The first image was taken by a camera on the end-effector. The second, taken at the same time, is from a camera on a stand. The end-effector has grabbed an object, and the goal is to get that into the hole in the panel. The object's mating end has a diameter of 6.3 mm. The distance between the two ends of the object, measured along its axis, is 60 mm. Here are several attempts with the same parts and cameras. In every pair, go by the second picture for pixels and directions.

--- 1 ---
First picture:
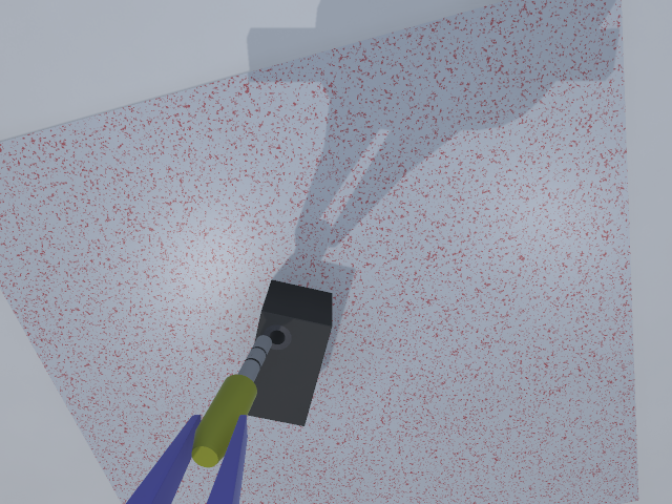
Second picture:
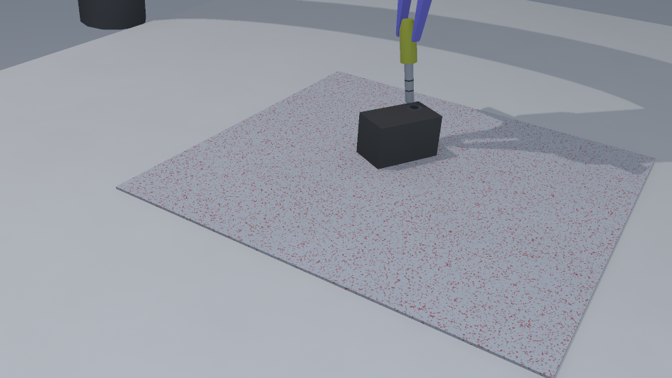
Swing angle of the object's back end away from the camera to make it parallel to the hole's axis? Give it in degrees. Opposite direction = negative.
-4
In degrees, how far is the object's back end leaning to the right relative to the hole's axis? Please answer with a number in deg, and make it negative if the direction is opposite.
-8
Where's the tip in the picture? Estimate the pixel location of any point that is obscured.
(409, 102)
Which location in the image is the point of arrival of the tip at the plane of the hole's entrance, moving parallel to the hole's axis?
(409, 105)

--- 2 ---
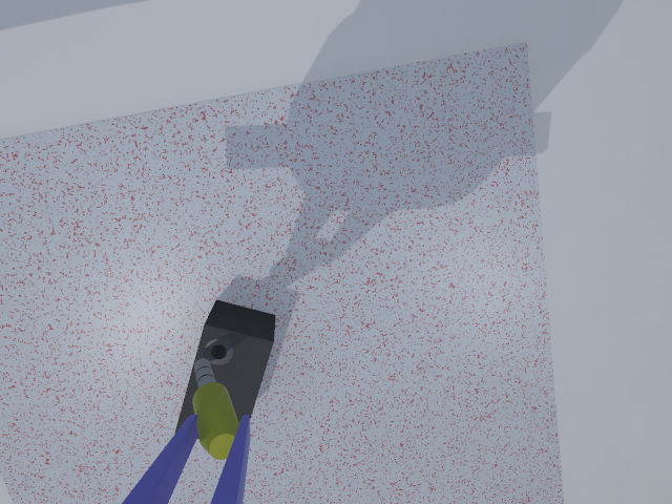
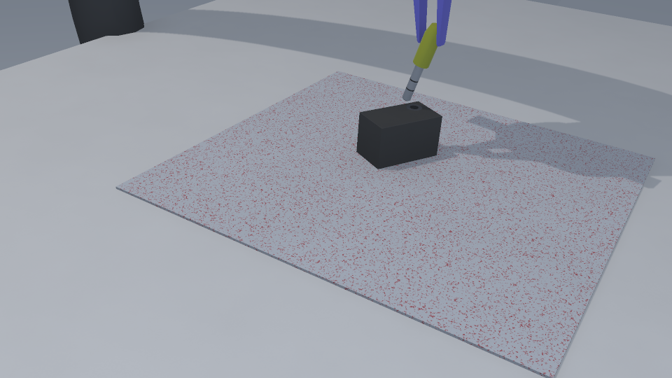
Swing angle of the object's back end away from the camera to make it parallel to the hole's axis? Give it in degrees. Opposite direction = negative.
7
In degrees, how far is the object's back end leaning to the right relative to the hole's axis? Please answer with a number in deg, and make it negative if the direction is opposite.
15
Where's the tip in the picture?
(405, 99)
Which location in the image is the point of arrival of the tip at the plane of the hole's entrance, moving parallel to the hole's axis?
(405, 105)

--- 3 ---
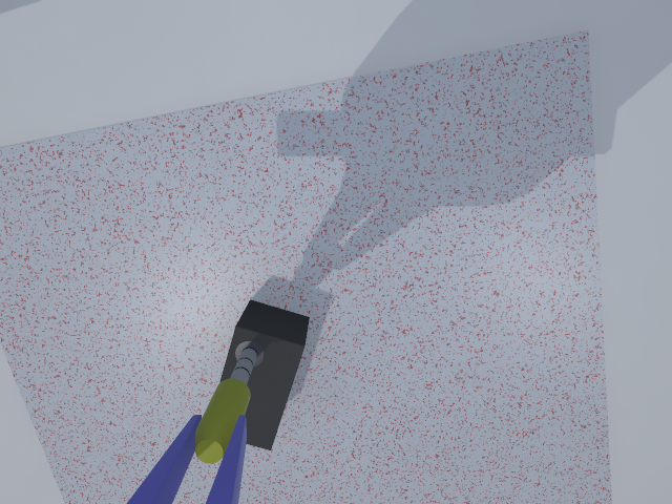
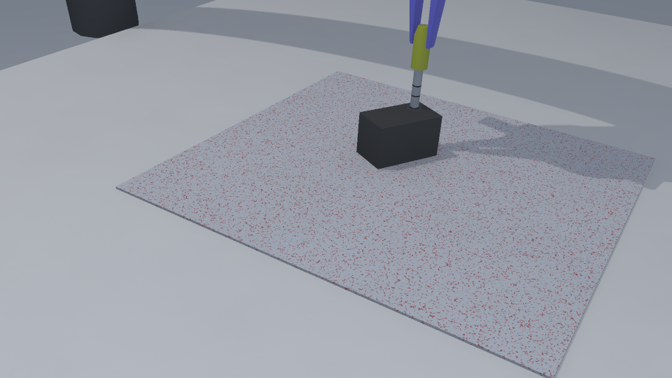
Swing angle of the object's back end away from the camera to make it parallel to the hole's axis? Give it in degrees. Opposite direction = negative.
0
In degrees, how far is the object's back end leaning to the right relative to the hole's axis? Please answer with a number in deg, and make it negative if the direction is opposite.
0
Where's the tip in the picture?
(414, 107)
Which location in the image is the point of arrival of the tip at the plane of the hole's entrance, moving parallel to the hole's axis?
(414, 107)

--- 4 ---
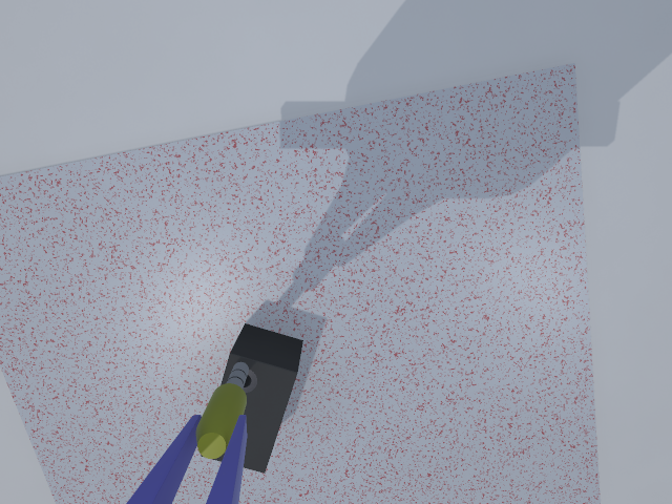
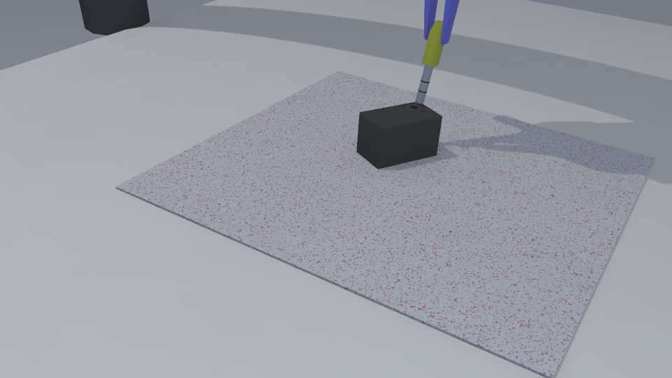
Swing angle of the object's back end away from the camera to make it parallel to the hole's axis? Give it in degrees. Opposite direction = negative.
-4
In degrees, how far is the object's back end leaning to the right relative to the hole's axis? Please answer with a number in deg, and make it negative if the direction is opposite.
8
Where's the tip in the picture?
(419, 102)
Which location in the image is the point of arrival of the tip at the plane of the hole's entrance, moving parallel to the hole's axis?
(418, 105)

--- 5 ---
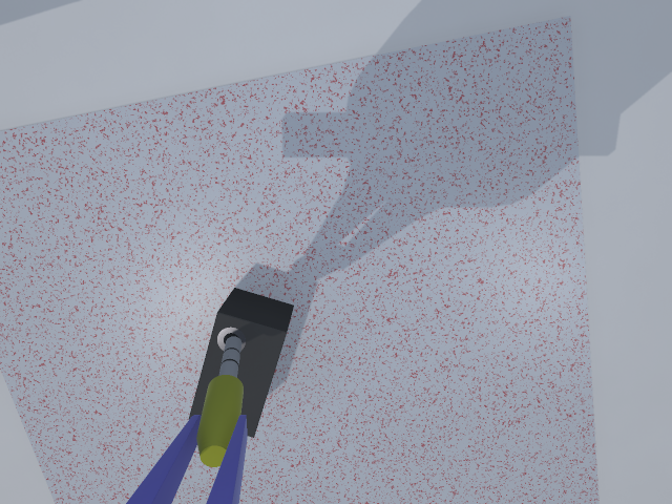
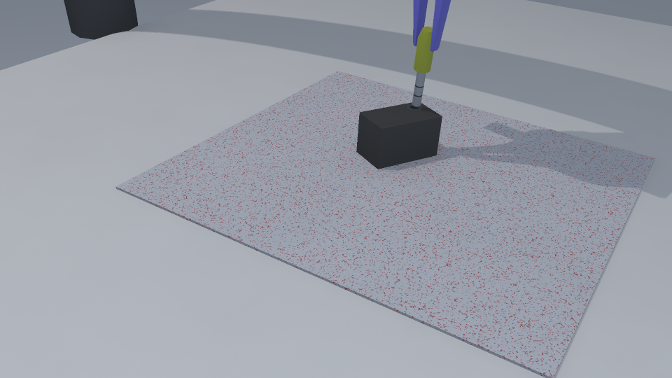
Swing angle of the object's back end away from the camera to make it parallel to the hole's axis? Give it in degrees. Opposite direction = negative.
10
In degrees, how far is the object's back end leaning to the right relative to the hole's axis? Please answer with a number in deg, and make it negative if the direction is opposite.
2
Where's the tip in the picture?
(416, 105)
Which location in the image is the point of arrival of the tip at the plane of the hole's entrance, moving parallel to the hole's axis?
(415, 107)

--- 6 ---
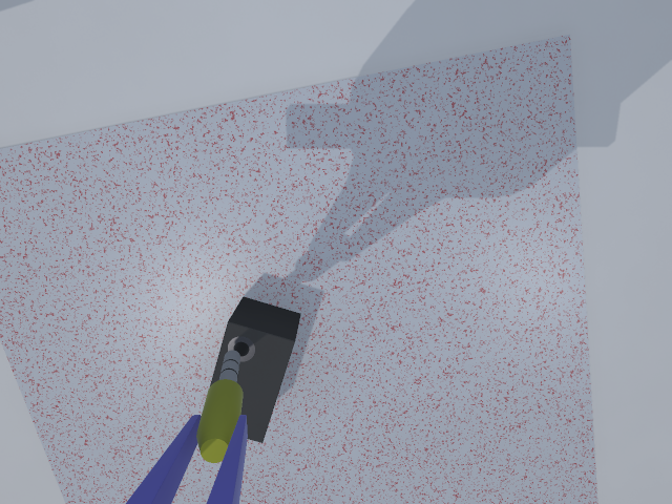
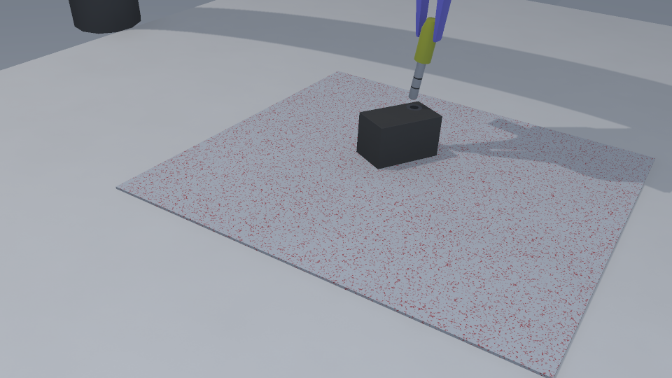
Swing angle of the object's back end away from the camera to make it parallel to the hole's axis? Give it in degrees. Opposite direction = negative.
4
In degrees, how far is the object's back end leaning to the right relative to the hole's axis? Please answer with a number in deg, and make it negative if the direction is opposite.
7
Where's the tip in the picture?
(412, 98)
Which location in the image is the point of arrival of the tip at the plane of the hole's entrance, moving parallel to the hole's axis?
(411, 106)
